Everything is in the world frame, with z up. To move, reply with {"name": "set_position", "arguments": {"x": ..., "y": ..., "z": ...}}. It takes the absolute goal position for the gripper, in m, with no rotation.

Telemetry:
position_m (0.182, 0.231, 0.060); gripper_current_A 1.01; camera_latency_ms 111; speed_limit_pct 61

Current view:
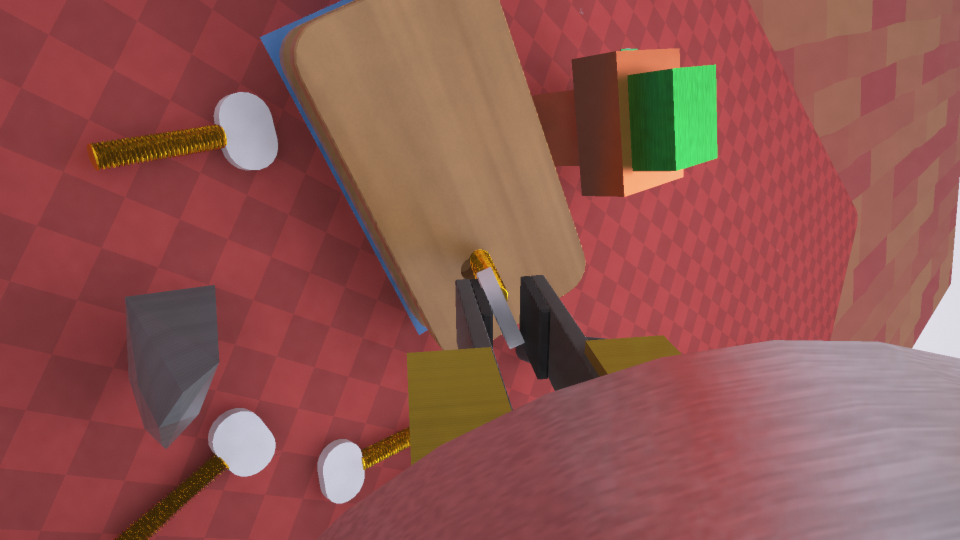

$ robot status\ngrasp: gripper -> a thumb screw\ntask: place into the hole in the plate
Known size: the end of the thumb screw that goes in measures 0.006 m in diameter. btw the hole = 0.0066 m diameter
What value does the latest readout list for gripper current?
1.01 A

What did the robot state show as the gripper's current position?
(0.182, 0.231, 0.060)
